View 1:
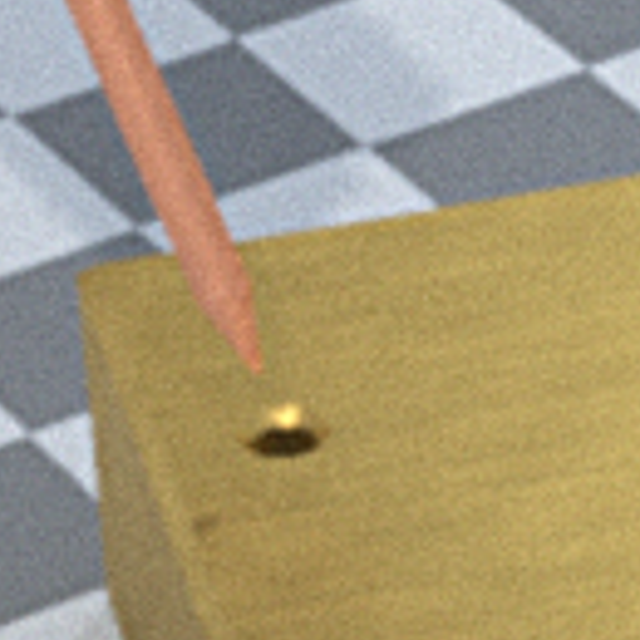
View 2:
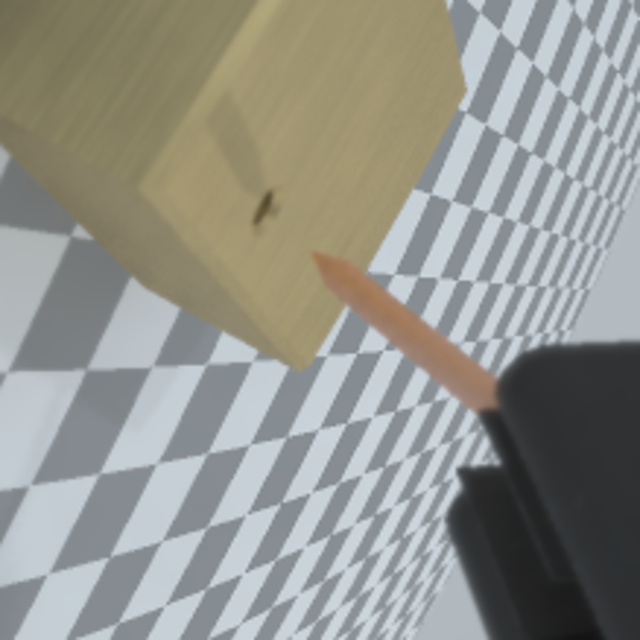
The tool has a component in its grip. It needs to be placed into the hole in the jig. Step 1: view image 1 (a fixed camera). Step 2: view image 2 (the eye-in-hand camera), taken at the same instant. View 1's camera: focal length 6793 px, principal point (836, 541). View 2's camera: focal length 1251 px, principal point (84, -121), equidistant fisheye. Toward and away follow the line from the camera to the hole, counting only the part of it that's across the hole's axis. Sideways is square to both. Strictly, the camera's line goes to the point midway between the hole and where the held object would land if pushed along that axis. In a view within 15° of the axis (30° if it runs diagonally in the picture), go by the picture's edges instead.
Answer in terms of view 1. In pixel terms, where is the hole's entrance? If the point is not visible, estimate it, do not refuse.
(283, 432)
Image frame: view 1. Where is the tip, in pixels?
(258, 371)
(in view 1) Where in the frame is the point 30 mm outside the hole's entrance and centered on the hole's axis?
(256, 81)
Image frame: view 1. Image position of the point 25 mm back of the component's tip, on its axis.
(120, 55)
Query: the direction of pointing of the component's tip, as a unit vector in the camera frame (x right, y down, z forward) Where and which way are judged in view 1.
[0.38, 0.90, 0.20]
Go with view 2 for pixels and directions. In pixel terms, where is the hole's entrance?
(268, 210)
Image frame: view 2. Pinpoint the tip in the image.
(312, 253)
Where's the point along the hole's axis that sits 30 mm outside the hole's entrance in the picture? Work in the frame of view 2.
(485, 313)
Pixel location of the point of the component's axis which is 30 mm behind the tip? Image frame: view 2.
(458, 373)
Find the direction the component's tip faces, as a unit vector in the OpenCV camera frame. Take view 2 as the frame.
[-0.36, -0.18, 0.92]
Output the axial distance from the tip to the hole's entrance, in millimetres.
7.1 mm
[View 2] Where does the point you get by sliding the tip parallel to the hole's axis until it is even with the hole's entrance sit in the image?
(264, 229)
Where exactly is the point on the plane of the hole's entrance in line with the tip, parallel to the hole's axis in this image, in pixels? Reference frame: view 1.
(264, 452)
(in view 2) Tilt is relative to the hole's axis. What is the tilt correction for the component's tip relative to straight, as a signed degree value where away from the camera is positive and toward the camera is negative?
-29°
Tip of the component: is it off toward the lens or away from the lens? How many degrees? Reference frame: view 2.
Away from the lens, 29°
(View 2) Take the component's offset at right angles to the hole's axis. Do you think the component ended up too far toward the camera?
No
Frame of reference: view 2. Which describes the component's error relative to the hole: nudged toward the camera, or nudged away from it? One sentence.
It's nudged away from the camera.
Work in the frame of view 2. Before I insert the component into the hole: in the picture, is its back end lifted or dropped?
Dropped
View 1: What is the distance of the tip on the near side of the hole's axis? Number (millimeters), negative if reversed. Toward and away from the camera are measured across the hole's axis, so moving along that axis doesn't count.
2.5
